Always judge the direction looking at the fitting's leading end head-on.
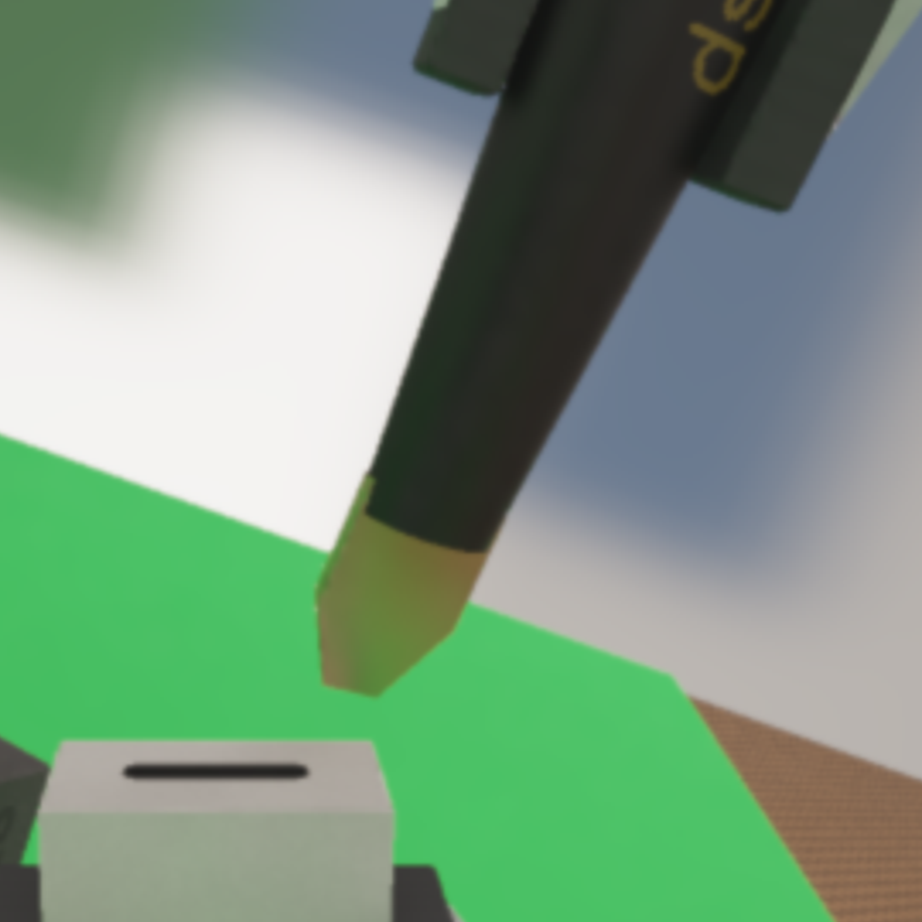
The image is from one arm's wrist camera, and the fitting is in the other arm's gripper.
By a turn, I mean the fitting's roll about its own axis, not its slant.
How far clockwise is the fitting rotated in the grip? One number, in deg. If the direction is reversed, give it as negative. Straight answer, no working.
14
